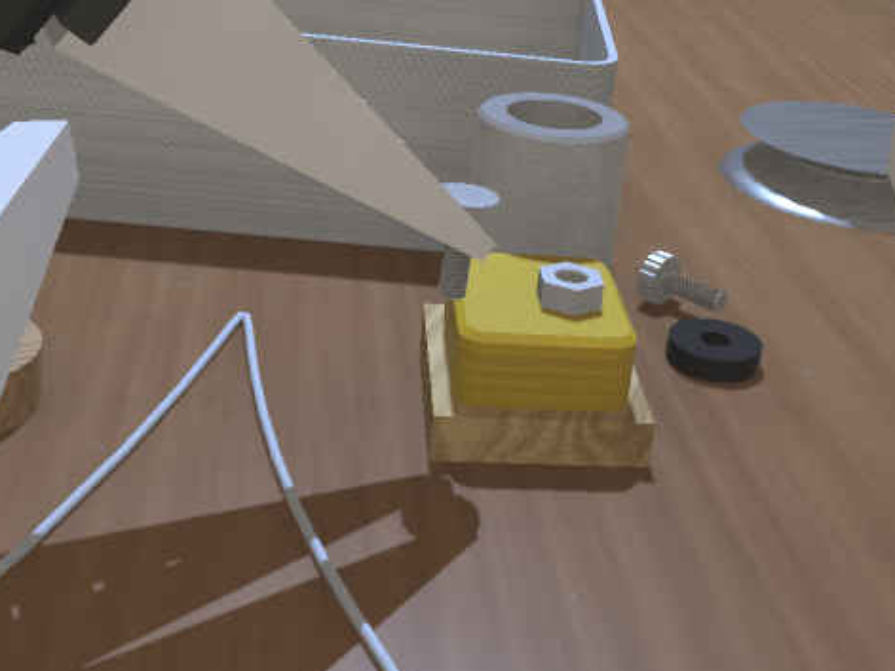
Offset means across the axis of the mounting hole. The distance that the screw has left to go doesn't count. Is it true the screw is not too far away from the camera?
Yes
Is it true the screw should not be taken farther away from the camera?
No
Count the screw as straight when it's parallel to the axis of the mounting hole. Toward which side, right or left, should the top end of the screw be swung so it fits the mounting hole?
left
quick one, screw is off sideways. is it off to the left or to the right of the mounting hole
to the left
